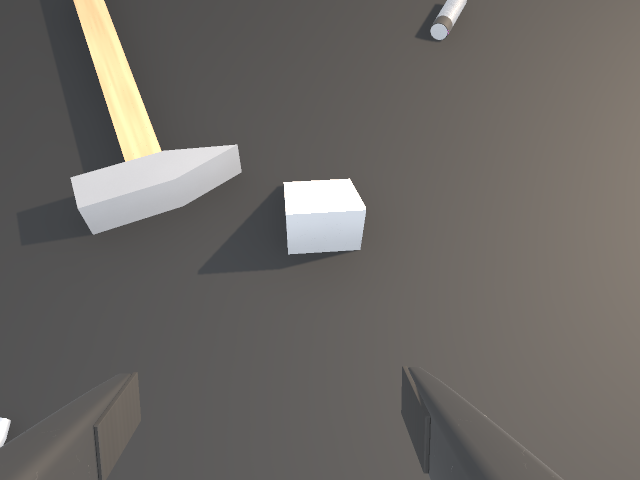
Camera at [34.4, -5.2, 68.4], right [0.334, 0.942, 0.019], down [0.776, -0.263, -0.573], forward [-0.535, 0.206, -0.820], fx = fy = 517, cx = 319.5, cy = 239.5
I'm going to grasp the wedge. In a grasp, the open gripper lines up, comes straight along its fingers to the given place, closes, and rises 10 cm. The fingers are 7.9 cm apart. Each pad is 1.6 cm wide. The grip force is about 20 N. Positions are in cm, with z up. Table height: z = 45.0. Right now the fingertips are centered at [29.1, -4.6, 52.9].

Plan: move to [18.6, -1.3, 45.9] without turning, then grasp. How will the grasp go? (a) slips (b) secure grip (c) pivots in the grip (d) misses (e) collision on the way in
e

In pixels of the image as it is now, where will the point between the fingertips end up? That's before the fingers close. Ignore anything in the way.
[282, 232]

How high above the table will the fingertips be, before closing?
0.9 cm

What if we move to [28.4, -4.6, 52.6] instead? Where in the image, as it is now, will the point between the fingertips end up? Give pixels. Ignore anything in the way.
[265, 375]

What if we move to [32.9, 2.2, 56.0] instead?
[578, 407]

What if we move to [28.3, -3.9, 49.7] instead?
[289, 394]
